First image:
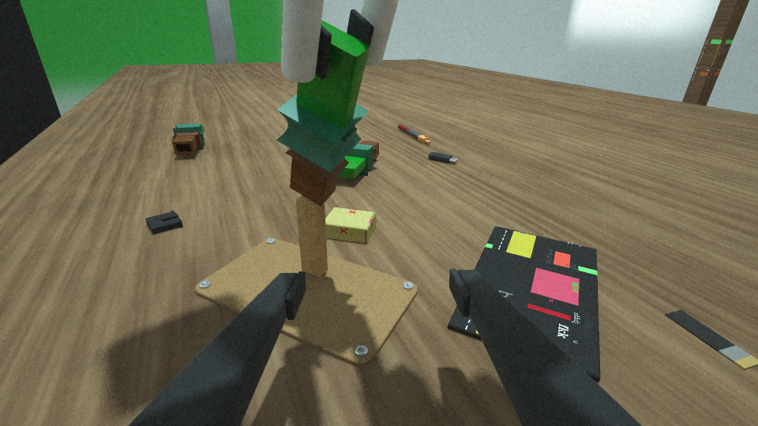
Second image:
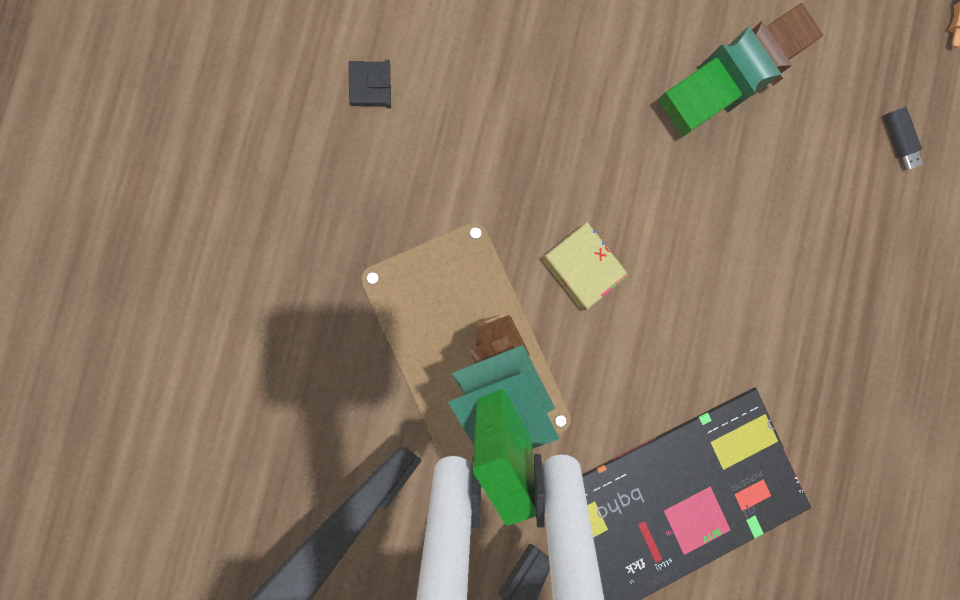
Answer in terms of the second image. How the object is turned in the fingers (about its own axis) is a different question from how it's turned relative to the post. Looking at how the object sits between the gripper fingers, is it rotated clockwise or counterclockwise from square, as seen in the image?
Counterclockwise
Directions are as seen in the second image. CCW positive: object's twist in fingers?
+23.4°
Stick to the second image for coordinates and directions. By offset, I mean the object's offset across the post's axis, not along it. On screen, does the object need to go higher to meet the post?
Yes
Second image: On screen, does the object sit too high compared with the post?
No
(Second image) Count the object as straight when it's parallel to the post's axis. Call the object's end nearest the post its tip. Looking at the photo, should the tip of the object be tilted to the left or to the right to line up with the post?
To the left.
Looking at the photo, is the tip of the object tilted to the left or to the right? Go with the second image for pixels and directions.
To the right.
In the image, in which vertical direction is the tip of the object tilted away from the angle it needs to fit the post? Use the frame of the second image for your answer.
Up
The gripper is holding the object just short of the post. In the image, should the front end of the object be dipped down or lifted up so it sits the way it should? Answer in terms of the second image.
down
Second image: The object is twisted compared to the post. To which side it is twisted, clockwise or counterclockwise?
Counterclockwise
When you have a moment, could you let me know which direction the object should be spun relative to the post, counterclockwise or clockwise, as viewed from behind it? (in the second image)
Clockwise
